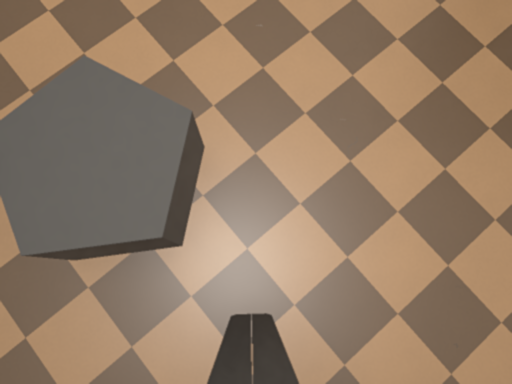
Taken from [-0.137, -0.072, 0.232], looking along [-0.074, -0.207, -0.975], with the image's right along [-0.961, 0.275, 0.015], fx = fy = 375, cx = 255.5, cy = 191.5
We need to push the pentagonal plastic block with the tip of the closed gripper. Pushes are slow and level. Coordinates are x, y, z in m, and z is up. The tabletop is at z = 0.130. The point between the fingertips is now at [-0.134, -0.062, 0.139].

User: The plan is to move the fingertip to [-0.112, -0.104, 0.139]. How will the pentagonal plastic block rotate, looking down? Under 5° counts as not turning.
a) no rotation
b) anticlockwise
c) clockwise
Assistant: a
